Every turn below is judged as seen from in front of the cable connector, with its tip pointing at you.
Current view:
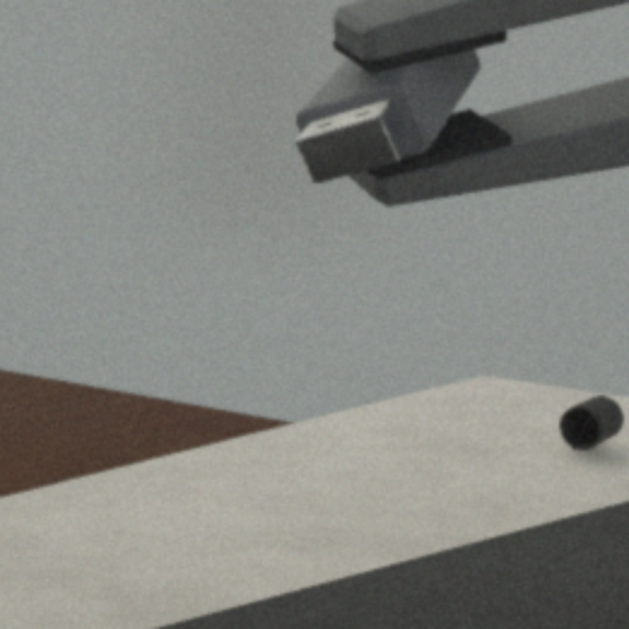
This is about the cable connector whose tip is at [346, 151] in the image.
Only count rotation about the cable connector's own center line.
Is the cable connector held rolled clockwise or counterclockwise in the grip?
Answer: Counterclockwise
